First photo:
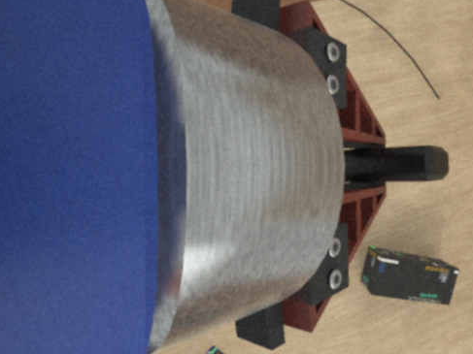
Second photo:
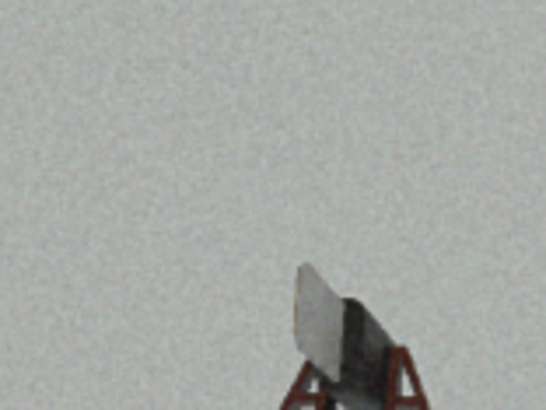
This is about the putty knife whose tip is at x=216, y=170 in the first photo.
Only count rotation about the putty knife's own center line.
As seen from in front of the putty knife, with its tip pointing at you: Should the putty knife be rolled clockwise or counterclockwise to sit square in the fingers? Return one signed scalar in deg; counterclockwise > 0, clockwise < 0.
0
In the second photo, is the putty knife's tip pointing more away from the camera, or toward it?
toward
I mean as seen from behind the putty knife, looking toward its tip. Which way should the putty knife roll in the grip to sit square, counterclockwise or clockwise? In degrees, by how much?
0°
